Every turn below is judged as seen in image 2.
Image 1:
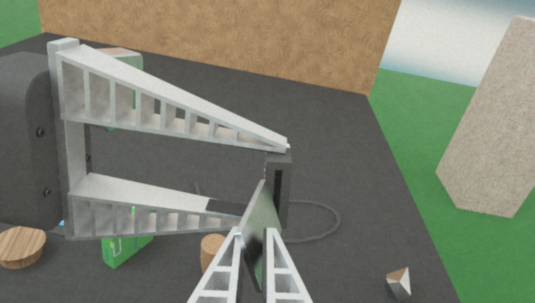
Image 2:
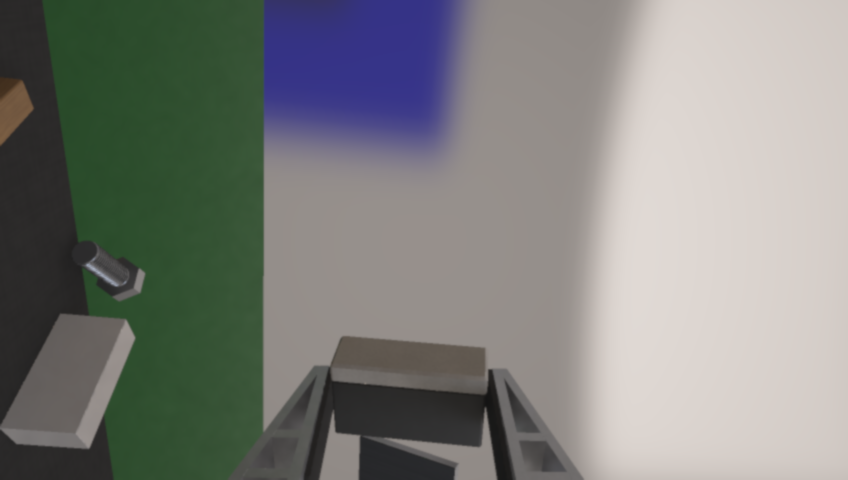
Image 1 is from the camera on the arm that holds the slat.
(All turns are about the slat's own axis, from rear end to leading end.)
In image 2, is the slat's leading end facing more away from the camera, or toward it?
toward
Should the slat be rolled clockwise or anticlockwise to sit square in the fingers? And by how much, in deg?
anticlockwise, 19°
